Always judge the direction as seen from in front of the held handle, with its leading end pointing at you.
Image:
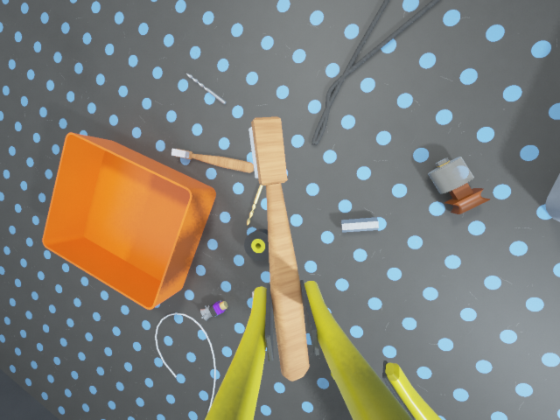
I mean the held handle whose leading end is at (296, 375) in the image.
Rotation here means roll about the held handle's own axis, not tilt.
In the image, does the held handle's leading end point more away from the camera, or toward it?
away

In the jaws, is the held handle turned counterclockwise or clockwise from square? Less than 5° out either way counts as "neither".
clockwise

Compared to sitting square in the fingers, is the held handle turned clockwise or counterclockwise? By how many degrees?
18° clockwise
